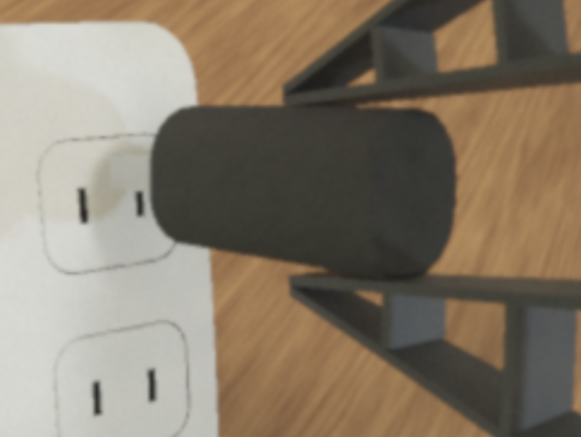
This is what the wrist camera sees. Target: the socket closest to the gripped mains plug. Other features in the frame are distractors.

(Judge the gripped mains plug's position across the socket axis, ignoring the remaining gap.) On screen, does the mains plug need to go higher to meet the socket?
No

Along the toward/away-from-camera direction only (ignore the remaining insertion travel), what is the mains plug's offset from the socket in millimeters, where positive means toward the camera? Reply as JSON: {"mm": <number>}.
{"mm": -5}

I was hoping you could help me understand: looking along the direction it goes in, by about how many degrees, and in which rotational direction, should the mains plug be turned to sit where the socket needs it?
4.2° counterclockwise

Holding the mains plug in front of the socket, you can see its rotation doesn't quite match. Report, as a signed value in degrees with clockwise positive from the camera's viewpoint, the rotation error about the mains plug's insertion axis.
+4.2 degrees

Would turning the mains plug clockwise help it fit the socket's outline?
No.

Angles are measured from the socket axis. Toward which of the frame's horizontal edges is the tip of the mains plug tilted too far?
Toward the top edge

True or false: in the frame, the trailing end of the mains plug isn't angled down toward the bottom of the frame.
False

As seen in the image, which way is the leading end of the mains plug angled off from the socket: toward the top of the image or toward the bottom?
top

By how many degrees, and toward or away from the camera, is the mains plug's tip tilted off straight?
4.9 degrees, toward the camera.

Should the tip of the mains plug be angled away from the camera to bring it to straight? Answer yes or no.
yes
